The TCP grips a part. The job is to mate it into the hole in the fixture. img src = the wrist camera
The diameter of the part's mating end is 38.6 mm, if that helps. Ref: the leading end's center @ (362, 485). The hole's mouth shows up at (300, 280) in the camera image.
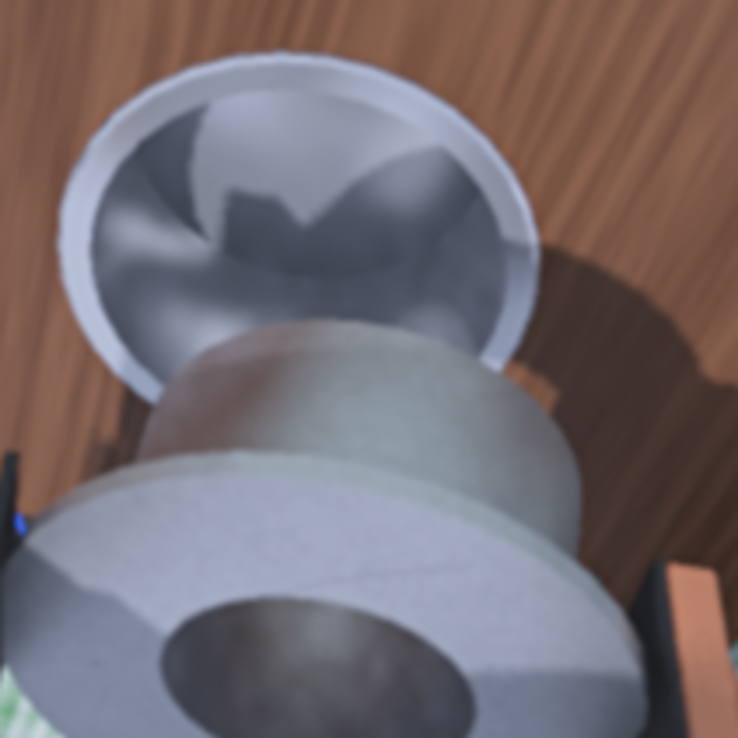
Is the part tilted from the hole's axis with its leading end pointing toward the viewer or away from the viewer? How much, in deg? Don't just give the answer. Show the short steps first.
If it were straight, the part would be seen about 44° from end-on
It's seen about 50° from end-on
Its tail end leans 50 - 44 = 6° away from the viewer, so its leading end points toward the viewer
Final answer: 6° toward

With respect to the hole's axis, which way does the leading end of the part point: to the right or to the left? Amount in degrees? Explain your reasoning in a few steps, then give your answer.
Leading end at (362, 485)
20 mm back along its center line: (322, 670)
If it were straight, that would be at (355, 661)
The difference has a component of 31.6 px to the left
At about 12.49 px/mm, that's 31.6 / 12.49 = 2.5 mm
Its tail end leans asin(2.5 / 20) = 7° that way, so its leading end points to the right
Final answer: 7° right

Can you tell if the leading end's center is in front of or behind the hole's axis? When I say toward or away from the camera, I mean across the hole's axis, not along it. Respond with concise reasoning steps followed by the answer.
Leading end at (362, 485), hole at (300, 280)
Gap along the axis ≈ 21.6 mm
Pushed straight in, it lands at (369, 329)
Its miss has a component of 43.9 px away from the viewer
Scale that way ≈ 8.4 px/mm
Offset = 43.9 / 8.4 = 5.2 mm
Final answer: Behind

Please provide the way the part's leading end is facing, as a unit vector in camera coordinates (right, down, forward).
[0.13, -0.80, 0.58]
